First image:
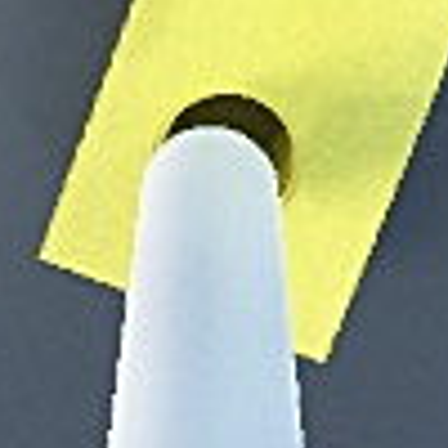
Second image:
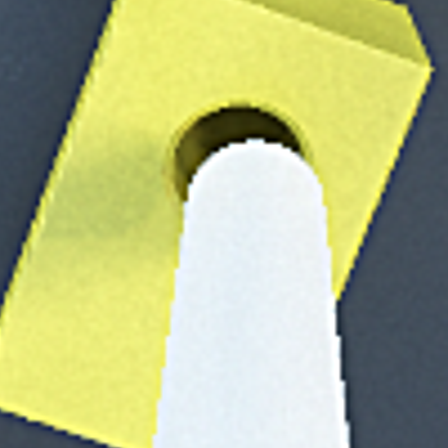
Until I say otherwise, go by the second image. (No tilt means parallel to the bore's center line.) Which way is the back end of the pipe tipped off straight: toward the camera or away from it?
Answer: The back end is tipped toward the camera.

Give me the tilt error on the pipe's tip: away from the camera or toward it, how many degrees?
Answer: Away from the camera, 2°

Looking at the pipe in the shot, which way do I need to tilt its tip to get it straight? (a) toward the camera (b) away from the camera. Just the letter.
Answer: a

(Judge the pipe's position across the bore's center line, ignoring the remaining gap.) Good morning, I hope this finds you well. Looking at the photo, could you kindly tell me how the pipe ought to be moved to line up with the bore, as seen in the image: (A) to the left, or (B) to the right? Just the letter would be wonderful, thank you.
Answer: A
